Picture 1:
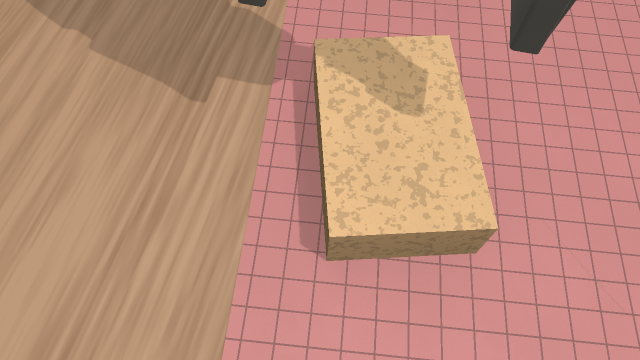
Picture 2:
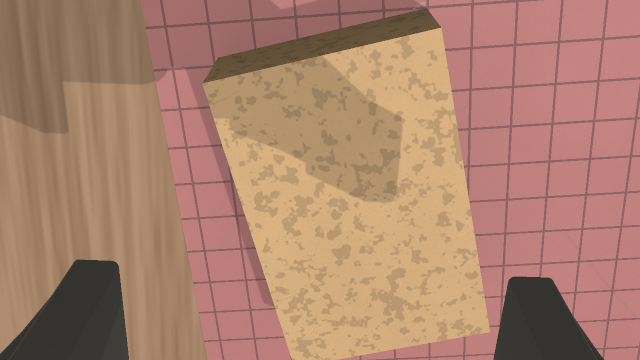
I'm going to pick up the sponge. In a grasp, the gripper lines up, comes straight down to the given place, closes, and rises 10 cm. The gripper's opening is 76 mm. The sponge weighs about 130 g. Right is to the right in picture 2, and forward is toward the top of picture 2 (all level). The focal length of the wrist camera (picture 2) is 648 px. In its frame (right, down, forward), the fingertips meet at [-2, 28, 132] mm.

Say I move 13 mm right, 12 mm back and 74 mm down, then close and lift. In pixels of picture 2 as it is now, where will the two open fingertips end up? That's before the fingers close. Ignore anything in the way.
[238, 202] and [480, 212]

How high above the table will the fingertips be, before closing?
9 mm

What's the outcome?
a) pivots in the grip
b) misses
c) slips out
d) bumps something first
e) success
e

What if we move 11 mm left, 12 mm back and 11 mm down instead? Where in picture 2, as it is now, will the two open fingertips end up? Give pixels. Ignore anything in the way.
[97, 326] and [433, 338]

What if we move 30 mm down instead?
[159, 239] and [469, 251]
